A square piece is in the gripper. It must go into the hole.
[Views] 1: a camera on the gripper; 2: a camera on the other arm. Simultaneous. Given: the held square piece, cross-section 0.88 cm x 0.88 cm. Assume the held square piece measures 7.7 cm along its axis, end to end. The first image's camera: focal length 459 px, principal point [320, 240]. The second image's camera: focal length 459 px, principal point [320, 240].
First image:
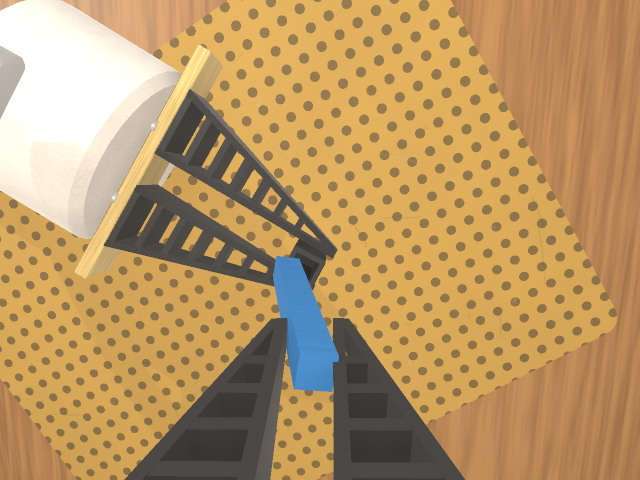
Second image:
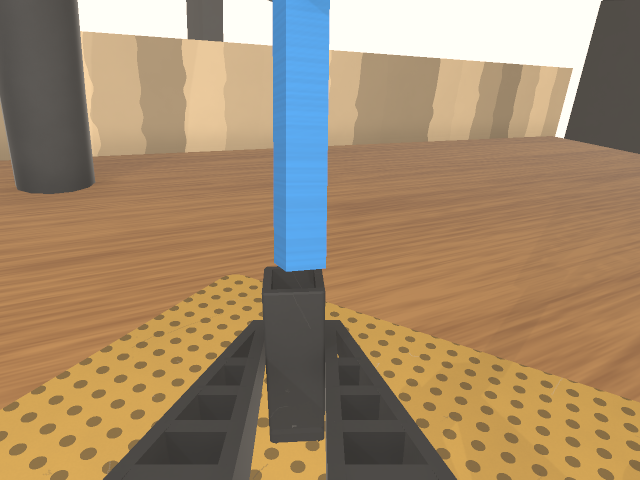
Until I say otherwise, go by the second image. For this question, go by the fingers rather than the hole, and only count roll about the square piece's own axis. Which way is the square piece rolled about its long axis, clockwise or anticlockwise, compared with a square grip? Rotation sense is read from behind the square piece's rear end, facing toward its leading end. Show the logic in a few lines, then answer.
Across its leading end, its midline runs from [279, 267] to [318, 263]
Square in the fingers, that would run from [281, 267] to [316, 263]
So it's rolled about 11° clockwise
Answer: clockwise
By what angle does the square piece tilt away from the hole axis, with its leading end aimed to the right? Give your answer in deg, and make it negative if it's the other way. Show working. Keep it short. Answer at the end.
Leading end at [299, 265]
50 mm back along its center line: [300, 18]
If it were straight, that would be at [294, 6]
The difference has a component of 6.7 px to the right
At about 5.4 px/mm, that's 6.7 / 5.4 = 1.2 mm
Its rear end leans asin(1.2 / 50) = 1° that way, so its leading end points to the left
Answer: -1
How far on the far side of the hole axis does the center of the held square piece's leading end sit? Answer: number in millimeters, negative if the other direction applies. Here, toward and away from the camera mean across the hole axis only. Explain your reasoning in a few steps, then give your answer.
Leading end at [299, 265], hole at [293, 278]
Gap along the axis ≈ 6.1 mm
Pushed straight in, it lands at [299, 290]
Its miss has a component of 12.3 px nearer to the camera
Scale that way ≈ 2.1 px/mm
Offset = 12.3 / 2.1 = 5.9 mm
Answer: -5.9
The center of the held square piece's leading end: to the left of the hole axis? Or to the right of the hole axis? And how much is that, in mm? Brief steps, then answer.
Leading end at [299, 265], hole at [293, 278]
Gap along the axis ≈ 6.1 mm
Pushed straight in, it lands at [299, 290]
Its miss has a component of 6.3 px to the right
Scale that way ≈ 4.41 px/mm
Offset = 6.3 / 4.41 = 1.4 mm
Answer: 1.4 mm right
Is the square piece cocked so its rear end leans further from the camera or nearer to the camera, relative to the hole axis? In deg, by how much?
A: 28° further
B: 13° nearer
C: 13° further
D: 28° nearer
C
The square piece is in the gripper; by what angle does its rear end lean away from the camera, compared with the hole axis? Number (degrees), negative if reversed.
+13
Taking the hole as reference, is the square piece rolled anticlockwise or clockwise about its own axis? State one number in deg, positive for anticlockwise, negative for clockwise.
+18
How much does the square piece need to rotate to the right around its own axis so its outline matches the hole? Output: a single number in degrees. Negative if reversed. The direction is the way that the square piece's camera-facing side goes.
-18
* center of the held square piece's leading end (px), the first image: [286, 268]
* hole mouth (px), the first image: [302, 269]
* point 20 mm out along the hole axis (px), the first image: [298, 279]
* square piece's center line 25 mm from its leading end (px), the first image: [292, 291]
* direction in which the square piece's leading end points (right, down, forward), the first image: [-0.16, -0.25, 0.96]
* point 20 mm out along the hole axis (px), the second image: [291, 195]
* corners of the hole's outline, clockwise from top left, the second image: [272, 269], [313, 268], [316, 287], [270, 289]
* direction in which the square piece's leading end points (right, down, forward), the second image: [-0.01, 0.99, 0.17]
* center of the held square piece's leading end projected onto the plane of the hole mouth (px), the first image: [287, 265]
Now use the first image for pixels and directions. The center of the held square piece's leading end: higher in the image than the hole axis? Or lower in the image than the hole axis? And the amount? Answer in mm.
1.5 mm higher
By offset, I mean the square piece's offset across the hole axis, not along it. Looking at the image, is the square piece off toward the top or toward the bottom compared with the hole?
It's off toward the top of the image.
